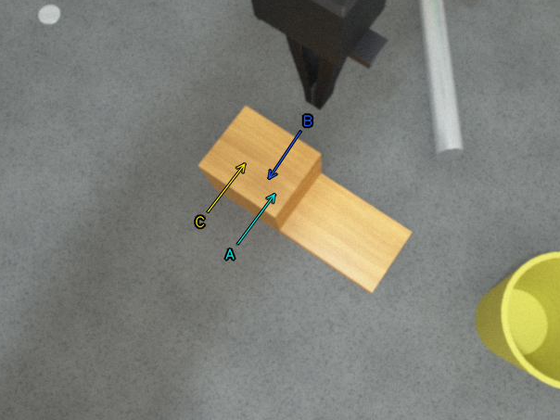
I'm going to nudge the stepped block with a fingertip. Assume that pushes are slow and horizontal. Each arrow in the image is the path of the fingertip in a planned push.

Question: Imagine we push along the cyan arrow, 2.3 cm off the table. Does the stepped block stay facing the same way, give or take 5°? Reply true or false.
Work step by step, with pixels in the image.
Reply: The push goes from [237, 243] to [274, 194].
In the image, it goes mostly up.
The center of mass is at [283, 186].
The push's line passes through the center of mass.
Pushing up, through the center of mass, slides it with almost no turn.
Answer: true
